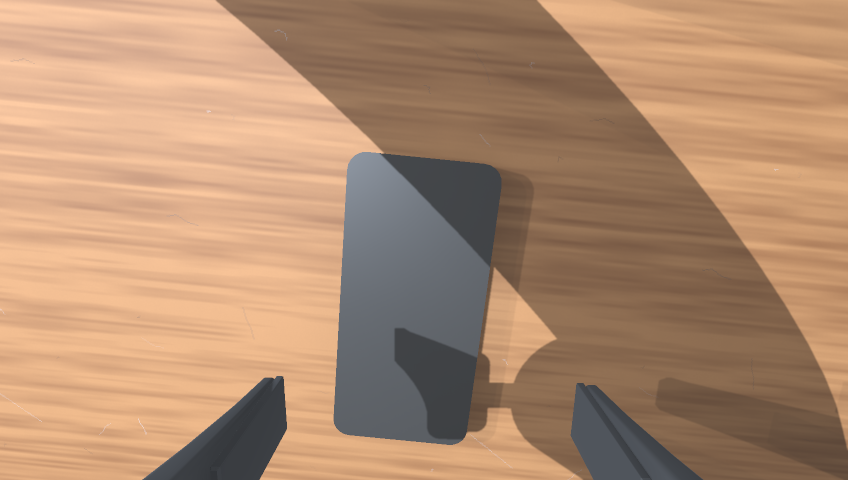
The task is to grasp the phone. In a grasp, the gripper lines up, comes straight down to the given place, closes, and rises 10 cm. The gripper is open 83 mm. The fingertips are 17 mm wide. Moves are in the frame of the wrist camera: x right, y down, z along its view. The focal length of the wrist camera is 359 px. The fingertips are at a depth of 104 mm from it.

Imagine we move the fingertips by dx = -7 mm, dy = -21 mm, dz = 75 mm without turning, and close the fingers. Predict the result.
It's held firmly, and lifts cleanly.
